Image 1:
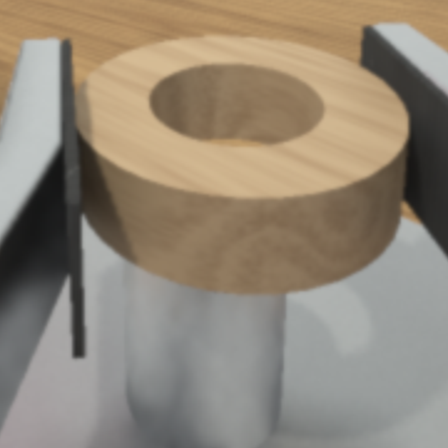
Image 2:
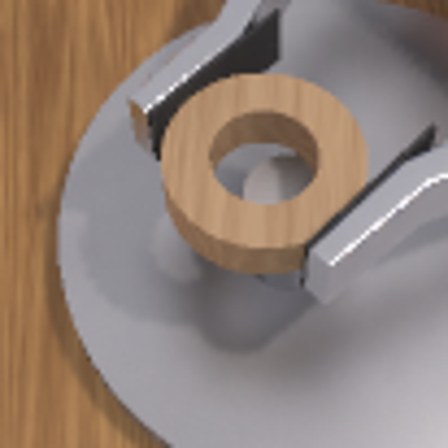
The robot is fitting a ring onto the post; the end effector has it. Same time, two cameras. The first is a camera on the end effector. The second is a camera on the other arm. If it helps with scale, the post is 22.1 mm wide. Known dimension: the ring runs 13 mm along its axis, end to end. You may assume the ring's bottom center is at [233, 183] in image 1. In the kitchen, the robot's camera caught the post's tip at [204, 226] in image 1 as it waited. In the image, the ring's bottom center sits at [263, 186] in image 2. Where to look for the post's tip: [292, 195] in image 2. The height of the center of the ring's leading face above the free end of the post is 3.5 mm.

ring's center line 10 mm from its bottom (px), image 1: [234, 118]
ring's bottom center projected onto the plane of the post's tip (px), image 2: [263, 194]
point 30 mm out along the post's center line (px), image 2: [297, 120]
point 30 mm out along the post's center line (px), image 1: [208, 16]
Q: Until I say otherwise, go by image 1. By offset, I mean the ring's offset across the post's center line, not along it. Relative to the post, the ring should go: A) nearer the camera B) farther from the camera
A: A
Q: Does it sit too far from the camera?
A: Yes.
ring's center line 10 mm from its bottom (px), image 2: [264, 162]
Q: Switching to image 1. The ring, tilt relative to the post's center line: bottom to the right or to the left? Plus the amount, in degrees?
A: 1 degree right
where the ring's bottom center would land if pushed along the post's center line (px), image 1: [233, 205]
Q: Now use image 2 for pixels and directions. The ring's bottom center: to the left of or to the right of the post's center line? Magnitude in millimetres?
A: 6.5 mm left
